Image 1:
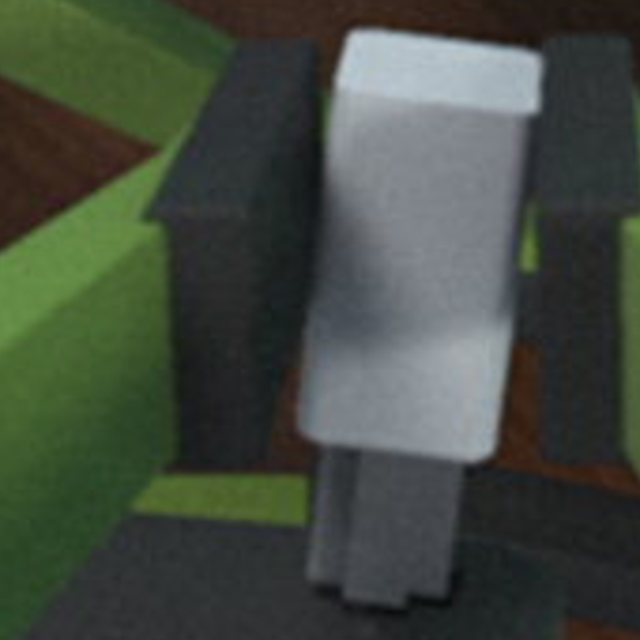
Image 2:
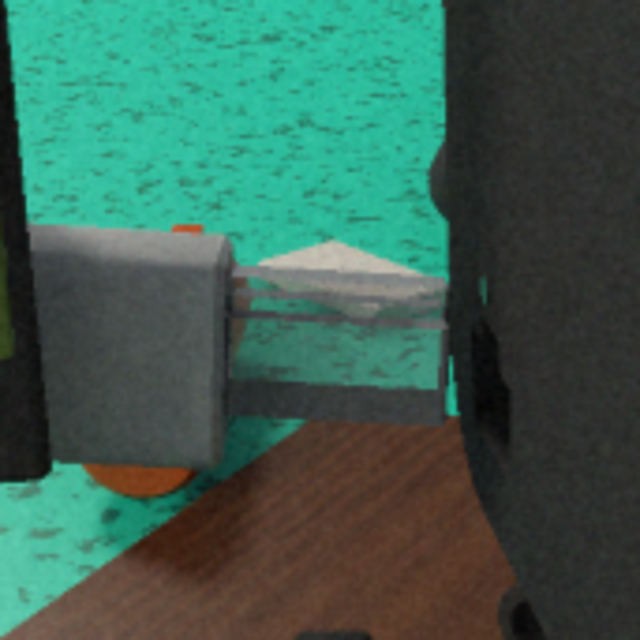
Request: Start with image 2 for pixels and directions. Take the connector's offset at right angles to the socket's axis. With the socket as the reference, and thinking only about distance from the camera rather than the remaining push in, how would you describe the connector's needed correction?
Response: Further from the camera
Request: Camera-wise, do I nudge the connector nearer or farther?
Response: farther
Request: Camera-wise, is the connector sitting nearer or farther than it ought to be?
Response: nearer
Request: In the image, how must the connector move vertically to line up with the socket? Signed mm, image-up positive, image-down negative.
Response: -3.4 mm
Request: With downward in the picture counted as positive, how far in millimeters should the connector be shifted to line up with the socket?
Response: +3.4 mm
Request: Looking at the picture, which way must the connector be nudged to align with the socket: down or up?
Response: Down
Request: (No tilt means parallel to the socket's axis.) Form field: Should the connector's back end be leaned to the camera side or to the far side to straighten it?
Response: The back end should be leaned 6° to the camera side.
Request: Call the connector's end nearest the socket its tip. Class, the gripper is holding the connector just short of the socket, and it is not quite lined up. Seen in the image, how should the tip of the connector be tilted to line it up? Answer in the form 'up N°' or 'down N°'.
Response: up 8°
